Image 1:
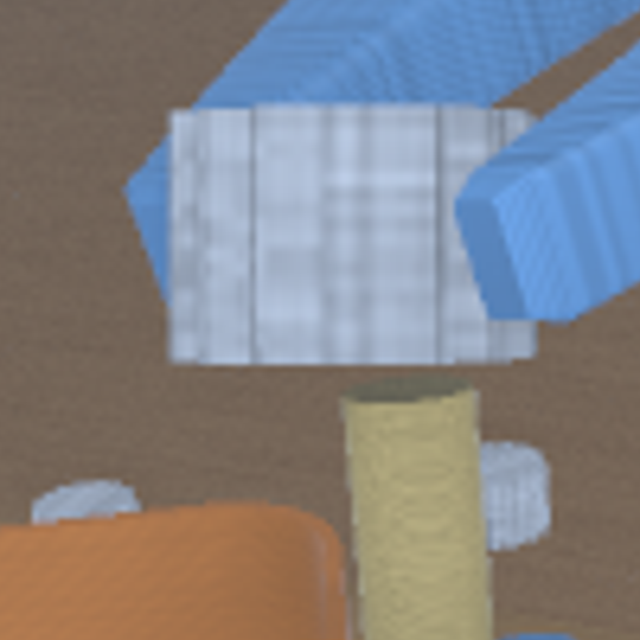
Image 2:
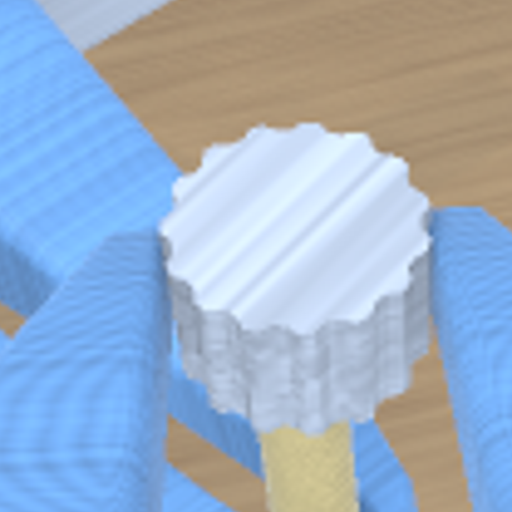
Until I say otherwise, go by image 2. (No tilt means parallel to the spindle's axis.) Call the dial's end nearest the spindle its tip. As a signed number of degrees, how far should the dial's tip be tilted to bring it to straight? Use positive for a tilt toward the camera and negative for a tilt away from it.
+9°

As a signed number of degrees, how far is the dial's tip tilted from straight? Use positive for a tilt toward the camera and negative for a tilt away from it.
-9°

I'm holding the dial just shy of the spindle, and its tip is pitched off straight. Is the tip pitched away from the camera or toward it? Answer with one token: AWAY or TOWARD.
AWAY

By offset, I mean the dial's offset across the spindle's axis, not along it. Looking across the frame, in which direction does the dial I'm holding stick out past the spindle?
To the right.

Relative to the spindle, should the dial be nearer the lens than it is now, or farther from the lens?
Nearer

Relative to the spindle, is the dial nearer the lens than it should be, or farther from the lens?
Farther
